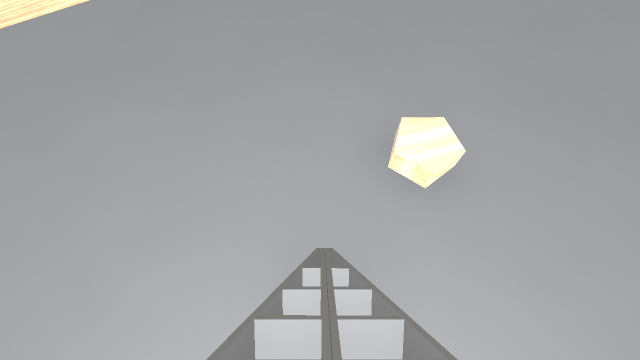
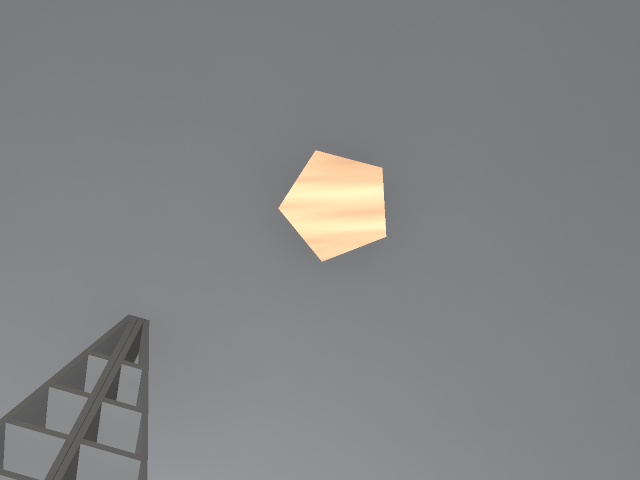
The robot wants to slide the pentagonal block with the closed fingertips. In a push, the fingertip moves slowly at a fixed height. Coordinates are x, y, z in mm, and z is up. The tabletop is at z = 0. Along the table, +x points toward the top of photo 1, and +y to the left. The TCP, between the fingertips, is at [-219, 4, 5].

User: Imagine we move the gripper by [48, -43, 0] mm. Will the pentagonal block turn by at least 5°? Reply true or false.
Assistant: false
